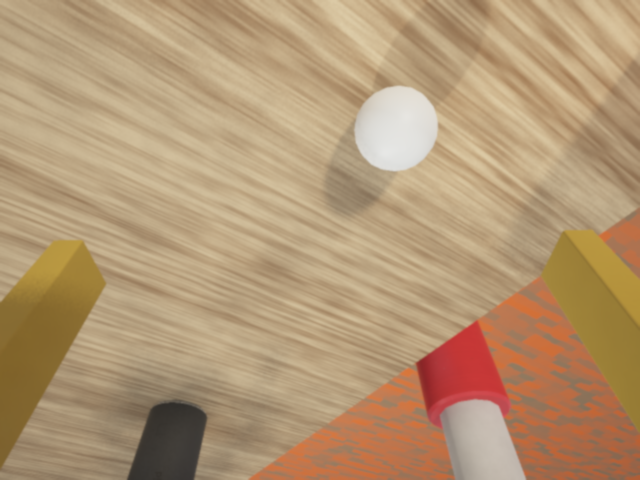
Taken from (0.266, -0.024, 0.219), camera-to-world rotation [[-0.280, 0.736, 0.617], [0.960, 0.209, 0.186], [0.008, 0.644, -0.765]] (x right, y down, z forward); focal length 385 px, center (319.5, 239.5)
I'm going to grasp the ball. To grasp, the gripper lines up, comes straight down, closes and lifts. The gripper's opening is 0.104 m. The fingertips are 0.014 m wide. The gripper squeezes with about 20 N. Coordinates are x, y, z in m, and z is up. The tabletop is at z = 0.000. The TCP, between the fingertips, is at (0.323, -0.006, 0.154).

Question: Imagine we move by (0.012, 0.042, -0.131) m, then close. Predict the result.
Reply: It's held firmly, and lifts cleanly.

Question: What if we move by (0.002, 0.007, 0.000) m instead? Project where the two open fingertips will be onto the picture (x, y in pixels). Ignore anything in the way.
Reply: (127, 274) and (570, 266)
